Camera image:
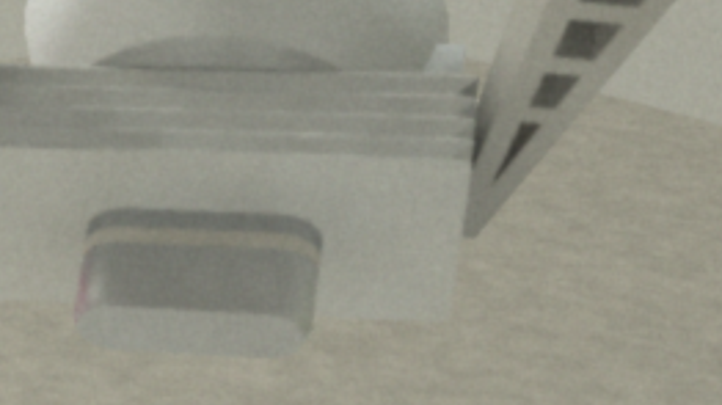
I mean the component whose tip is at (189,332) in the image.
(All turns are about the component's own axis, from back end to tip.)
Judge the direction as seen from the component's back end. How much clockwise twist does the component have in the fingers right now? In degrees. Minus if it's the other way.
8

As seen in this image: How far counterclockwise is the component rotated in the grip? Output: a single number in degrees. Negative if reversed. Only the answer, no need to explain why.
8

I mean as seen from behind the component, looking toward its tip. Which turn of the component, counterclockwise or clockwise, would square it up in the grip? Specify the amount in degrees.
Counterclockwise, 8°
